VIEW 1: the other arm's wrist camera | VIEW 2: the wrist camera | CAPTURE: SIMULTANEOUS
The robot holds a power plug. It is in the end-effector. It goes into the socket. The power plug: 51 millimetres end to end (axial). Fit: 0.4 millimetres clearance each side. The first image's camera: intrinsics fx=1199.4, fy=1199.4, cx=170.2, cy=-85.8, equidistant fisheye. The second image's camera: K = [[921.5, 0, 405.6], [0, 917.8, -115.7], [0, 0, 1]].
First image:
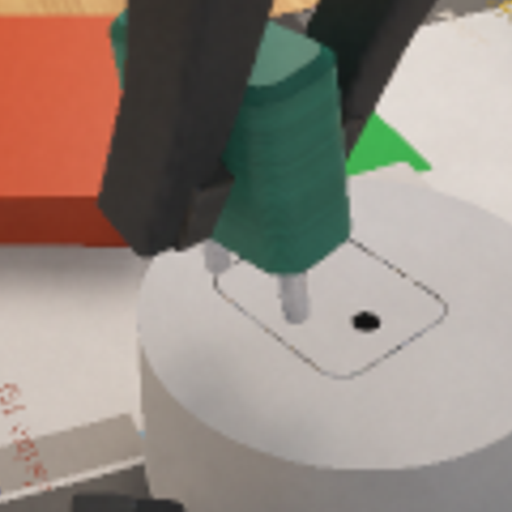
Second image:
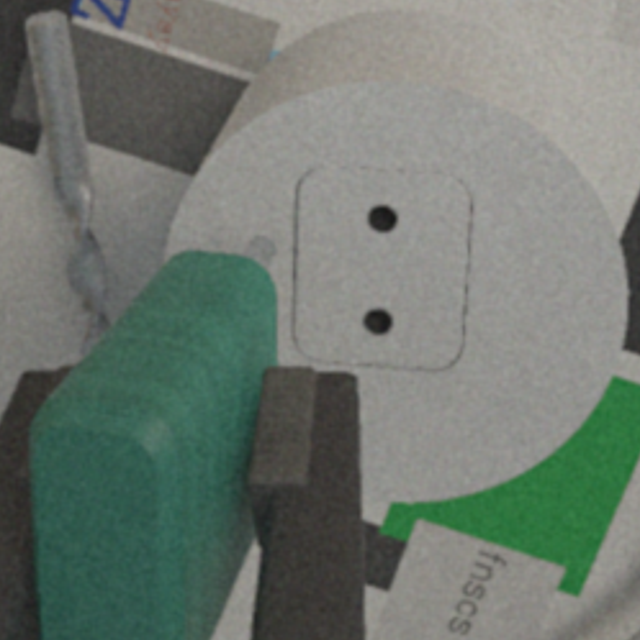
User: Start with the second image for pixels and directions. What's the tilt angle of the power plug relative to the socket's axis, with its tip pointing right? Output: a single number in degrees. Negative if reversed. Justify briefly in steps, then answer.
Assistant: Tip at (264, 303)
50 mm back along its center line: (103, 570)
If it were straight, that would be at (165, 602)
The difference has a component of 67.2 px left
At about 9.62 px/mm, that's 67.2 / 9.62 = 7.0 mm
Its back end leans asin(7.0 / 50) = 8° that way, so its tip points right
Answer: 8
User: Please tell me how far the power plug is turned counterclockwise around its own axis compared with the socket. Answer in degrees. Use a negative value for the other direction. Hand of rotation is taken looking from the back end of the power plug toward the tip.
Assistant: 3
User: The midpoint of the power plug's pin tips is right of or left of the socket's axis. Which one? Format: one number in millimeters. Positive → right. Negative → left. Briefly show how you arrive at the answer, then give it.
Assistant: Tip at (264, 303), socket at (380, 270)
Gap along the axis ≈ 10.8 mm
Pushed straight in, it lands at (277, 264)
Its miss has a component of 101.5 px left
Scale that way ≈ 5.95 px/mm
Offset = 101.5 / 5.95 = 17.1 mm
Answer: -17.1
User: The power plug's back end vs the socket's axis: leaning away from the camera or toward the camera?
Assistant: Toward
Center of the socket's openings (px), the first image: (328, 295)
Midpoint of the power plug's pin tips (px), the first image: (256, 291)
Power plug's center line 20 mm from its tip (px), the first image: (242, 200)
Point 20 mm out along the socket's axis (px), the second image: (369, 350)
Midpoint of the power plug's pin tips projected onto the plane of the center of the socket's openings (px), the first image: (255, 338)
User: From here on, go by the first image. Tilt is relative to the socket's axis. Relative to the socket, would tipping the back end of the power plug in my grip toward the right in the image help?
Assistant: Yes
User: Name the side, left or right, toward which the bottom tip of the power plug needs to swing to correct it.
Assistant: left
